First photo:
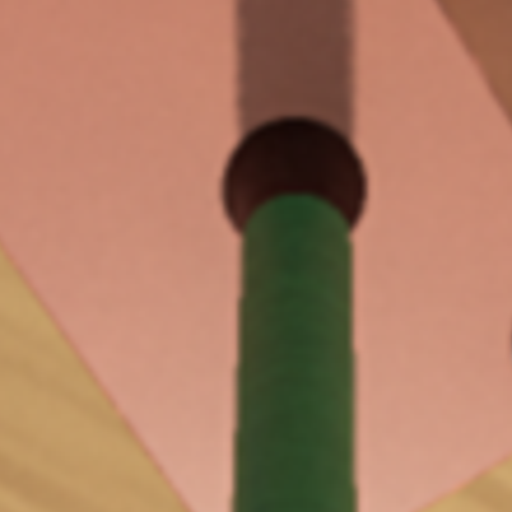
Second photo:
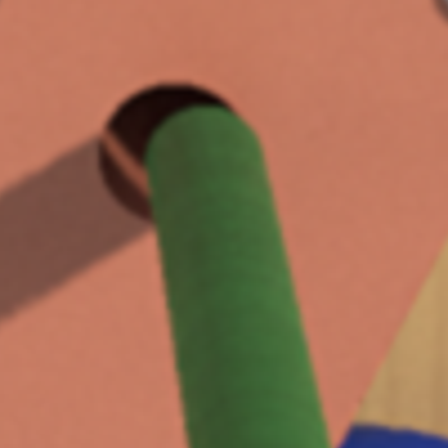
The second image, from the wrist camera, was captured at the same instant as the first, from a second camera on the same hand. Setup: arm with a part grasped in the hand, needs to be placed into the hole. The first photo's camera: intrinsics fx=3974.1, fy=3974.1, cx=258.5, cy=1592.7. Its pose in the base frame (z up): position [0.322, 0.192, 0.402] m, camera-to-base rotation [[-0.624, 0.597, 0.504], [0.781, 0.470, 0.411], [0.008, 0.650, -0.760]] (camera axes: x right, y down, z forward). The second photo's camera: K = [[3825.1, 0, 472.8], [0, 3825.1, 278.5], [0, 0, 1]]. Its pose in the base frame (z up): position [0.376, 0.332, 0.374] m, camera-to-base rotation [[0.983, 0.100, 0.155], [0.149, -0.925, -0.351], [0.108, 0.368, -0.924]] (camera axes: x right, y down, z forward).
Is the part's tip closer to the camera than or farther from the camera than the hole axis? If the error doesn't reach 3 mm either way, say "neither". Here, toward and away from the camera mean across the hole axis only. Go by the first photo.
neither

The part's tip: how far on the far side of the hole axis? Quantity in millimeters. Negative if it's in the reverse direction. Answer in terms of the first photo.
2.0

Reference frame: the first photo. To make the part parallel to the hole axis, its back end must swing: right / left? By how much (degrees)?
right, 1°
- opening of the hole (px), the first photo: [294, 189]
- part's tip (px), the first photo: [296, 249]
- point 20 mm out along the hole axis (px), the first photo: [299, 319]
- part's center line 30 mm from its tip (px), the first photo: [294, 466]
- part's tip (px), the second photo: [205, 163]
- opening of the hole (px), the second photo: [174, 154]
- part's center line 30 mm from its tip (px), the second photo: [243, 363]
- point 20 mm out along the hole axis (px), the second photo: [187, 275]
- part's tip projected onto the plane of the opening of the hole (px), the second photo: [201, 136]
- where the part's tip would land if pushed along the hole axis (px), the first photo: [295, 220]
